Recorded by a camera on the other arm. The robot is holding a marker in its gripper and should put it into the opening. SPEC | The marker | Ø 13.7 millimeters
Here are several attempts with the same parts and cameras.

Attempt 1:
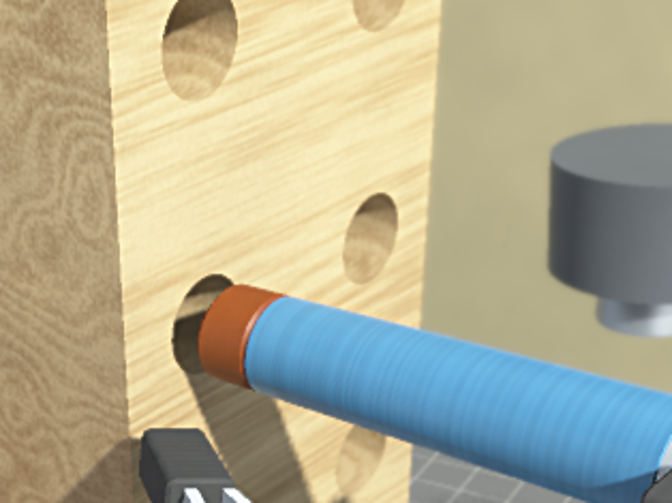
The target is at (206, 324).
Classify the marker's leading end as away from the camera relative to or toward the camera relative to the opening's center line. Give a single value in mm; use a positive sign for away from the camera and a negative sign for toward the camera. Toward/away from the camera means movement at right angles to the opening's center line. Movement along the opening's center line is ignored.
0
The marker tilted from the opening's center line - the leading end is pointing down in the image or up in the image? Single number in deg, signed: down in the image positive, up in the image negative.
0
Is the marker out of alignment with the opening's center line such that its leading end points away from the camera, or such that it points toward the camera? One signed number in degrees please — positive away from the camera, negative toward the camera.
0
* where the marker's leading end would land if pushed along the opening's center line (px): (206, 324)

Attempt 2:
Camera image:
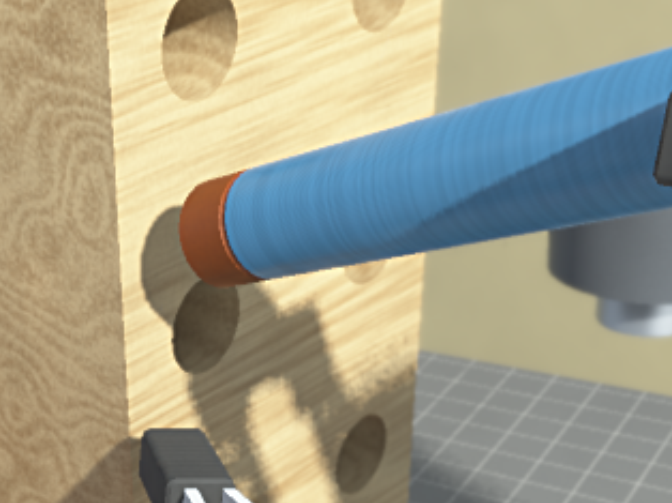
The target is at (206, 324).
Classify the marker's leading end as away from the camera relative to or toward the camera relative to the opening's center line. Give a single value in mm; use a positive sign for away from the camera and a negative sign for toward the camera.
-17
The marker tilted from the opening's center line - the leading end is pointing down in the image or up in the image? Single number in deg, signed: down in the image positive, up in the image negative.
18
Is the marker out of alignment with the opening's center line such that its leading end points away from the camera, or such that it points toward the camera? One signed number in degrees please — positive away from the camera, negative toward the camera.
12
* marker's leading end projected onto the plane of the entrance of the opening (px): (158, 222)

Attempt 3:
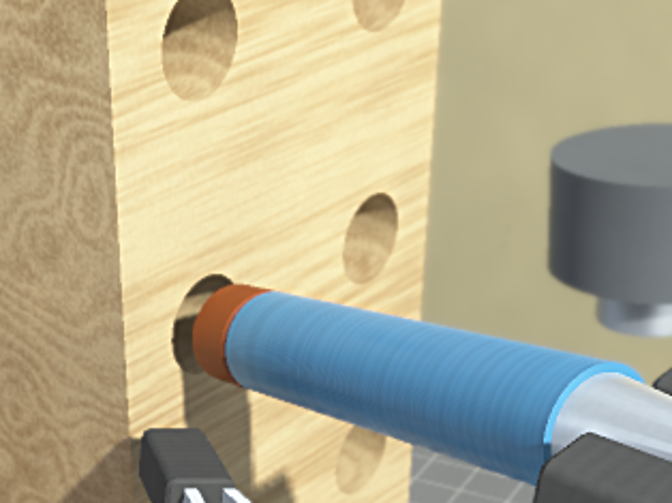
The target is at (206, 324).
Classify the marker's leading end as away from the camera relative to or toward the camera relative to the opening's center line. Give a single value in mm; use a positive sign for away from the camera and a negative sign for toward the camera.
0
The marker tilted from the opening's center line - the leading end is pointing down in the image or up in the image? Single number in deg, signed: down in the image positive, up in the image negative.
1
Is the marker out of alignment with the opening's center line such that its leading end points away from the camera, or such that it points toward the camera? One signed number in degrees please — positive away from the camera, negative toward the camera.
18
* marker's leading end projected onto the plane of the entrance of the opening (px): (206, 324)

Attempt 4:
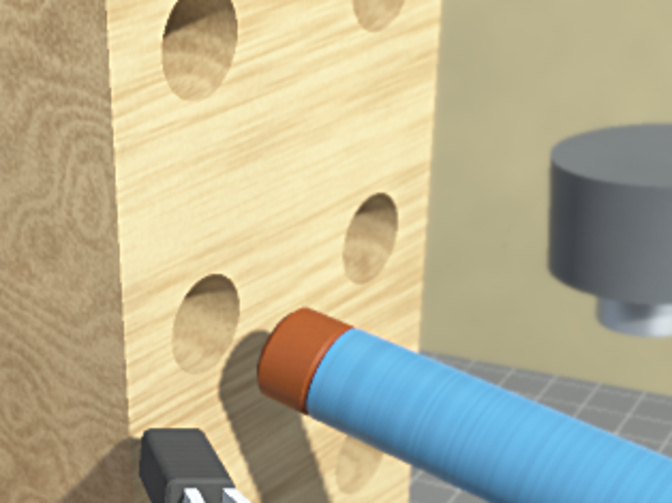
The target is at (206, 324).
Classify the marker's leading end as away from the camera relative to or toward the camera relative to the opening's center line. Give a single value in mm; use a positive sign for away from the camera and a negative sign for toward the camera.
7
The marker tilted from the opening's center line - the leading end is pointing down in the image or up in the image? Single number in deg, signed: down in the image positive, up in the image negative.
-7
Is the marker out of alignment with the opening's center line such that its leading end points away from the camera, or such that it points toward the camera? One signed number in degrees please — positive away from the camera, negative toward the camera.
-9
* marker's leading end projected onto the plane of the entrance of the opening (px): (234, 335)

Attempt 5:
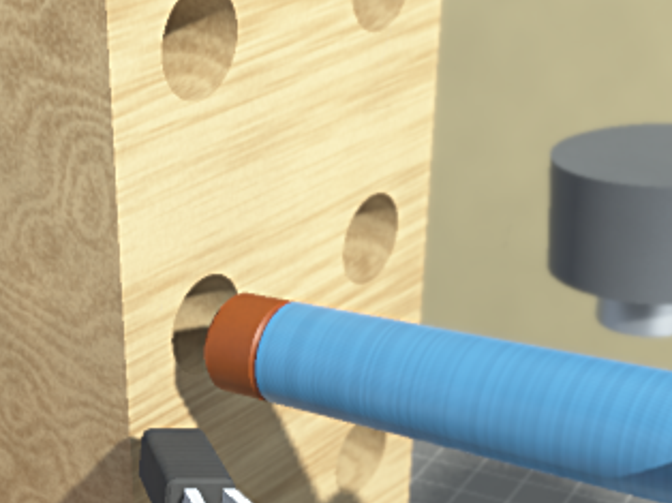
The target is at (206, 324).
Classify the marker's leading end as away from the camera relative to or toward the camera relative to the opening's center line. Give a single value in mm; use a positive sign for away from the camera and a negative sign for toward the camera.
-2
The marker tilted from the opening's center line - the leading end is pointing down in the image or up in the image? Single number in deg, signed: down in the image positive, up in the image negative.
4
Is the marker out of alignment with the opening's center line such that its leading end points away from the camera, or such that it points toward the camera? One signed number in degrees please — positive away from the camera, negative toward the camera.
-1
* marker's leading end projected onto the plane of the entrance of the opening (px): (193, 329)
